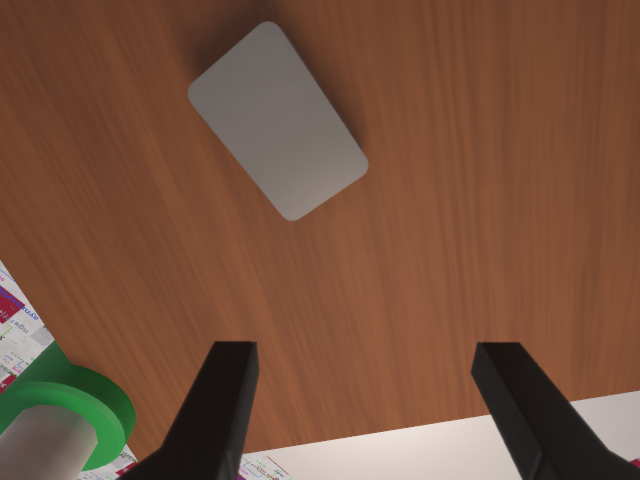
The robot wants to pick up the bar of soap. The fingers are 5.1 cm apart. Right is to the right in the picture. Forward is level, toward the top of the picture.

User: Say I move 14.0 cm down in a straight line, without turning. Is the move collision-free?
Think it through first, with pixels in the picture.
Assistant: Path of the gripper's tip: (365, 357) to (340, 186)
Height above the table: 12.9 cm to -1.1 cm
After 10.7 cm, a finger hits the bar of soap at (291, 197).
Answer: No
